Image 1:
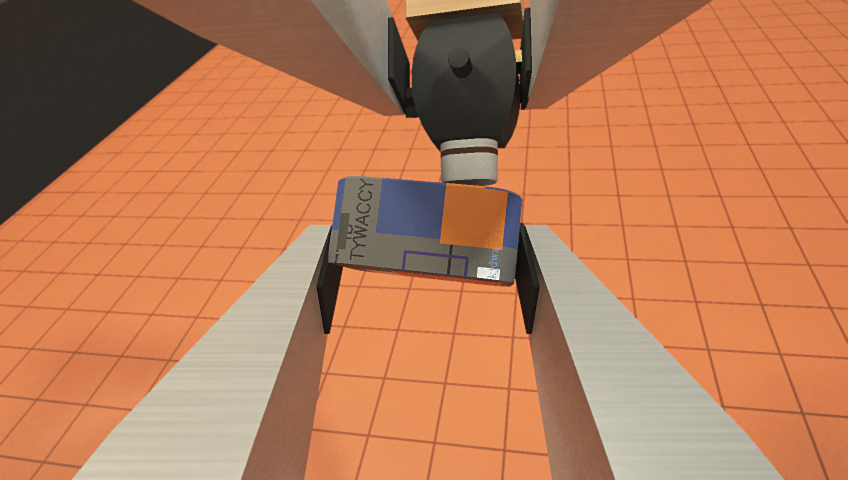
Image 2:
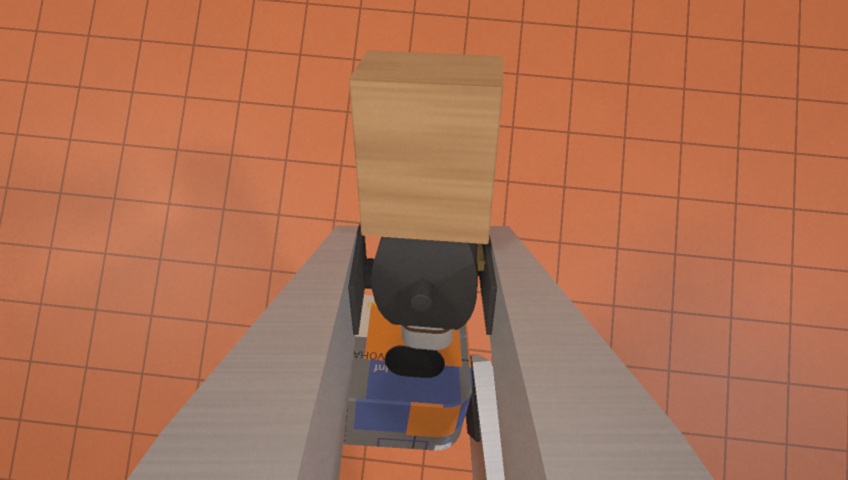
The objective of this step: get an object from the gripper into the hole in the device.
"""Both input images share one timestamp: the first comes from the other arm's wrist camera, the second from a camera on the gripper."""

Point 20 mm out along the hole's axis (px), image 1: x=464, y=105

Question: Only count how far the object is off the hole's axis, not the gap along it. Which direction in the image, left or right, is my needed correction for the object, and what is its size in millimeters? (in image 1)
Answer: Left, 3 mm

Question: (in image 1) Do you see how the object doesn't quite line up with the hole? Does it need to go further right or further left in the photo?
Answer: It needs to go further left.
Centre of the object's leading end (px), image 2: x=427, y=337

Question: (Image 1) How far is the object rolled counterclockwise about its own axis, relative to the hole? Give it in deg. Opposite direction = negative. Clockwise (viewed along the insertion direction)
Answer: -6.4

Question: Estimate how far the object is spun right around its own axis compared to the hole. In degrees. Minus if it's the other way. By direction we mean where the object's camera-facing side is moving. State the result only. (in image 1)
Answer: -6.4
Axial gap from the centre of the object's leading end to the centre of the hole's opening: 4 mm
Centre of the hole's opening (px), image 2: x=414, y=360
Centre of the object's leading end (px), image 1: x=469, y=183
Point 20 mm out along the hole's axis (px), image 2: x=424, y=300

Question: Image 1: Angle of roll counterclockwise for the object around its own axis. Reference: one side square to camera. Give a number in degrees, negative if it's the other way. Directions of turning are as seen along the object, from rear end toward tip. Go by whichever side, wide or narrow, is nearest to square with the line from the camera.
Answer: -8.8
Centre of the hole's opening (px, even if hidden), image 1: x=454, y=196
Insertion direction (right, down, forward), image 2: [-0.13, 0.80, 0.58]
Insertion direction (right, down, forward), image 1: [-0.11, 0.99, -0.10]

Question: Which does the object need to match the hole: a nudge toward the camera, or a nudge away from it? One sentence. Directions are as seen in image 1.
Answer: It needs a nudge toward the camera.

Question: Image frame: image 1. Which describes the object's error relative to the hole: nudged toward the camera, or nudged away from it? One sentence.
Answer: It's nudged away from the camera.
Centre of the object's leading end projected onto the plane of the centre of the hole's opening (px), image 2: x=425, y=348
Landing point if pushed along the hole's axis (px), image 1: x=467, y=201

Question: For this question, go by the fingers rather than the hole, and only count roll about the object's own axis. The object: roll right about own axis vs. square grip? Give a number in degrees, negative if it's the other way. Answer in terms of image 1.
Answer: -6.4
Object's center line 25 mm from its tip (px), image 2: x=427, y=258

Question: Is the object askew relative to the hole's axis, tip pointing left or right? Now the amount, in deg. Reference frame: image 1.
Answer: 6.8° right

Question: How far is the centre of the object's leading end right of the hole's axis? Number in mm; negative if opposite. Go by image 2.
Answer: +2

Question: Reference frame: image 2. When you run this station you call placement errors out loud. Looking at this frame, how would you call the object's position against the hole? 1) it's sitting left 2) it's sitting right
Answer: 2
